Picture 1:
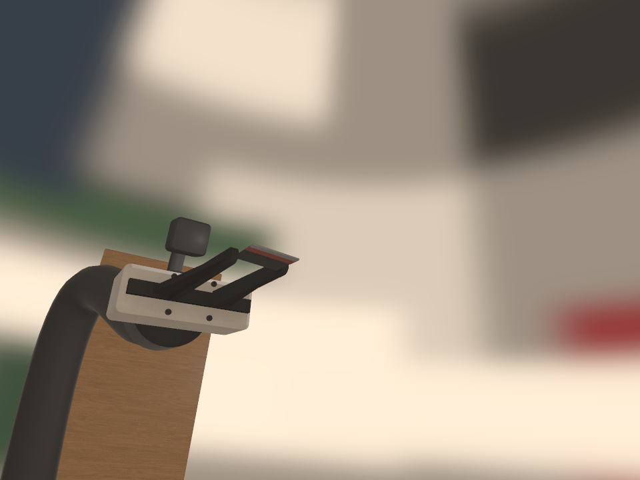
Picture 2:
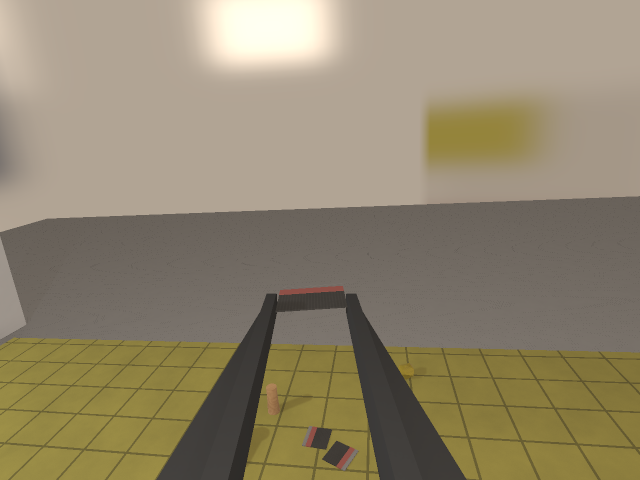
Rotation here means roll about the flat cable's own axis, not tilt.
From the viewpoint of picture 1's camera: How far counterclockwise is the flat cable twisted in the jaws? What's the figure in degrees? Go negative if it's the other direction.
-4.1
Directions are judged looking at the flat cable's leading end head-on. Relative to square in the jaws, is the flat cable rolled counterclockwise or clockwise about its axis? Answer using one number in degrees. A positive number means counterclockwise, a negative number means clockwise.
-4.1
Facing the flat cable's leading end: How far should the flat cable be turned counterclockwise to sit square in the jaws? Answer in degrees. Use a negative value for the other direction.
+4.1
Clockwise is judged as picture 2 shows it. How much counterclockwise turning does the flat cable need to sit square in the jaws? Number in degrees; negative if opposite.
-4.1
